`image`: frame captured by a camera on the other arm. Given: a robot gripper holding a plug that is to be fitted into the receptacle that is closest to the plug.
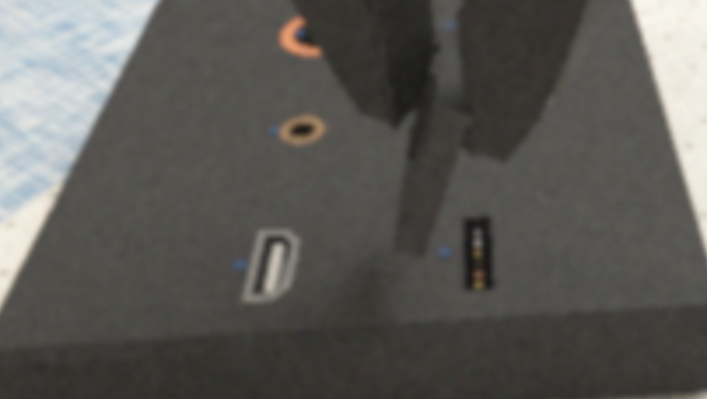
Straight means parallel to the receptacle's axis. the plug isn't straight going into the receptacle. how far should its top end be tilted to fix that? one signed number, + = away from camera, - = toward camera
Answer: +6°
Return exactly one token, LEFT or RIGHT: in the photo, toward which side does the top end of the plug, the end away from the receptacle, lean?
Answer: RIGHT
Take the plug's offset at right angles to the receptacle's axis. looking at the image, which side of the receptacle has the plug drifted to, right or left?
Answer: left
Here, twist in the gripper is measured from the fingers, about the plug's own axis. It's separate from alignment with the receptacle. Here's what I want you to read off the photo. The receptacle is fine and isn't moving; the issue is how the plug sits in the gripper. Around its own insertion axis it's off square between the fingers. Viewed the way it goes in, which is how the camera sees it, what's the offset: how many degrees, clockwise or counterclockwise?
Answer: 28 degrees counterclockwise
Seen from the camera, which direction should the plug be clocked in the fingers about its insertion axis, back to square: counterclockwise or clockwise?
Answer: clockwise
